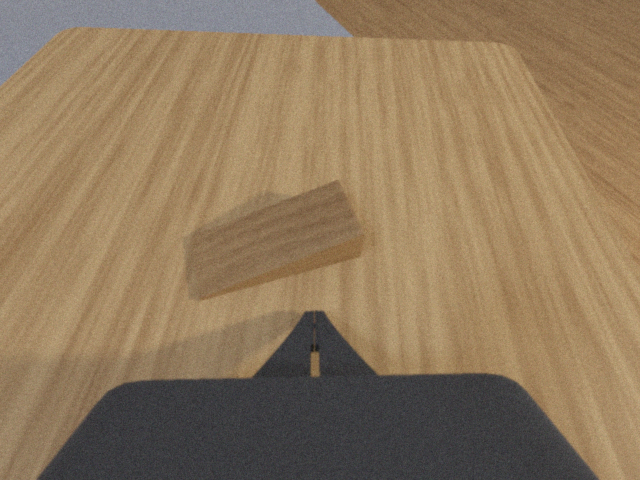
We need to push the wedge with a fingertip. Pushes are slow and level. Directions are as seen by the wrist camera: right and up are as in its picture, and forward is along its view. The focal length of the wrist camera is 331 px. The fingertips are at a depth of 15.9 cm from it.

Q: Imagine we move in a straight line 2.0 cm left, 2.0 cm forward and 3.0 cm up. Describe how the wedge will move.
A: It slides, and turns clockwise by about 20° (seen from above).

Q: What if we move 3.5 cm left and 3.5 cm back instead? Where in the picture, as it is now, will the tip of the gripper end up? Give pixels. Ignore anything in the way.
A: [218, 335]

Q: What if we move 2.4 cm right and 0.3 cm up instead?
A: [365, 307]

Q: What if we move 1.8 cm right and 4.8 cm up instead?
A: [351, 214]
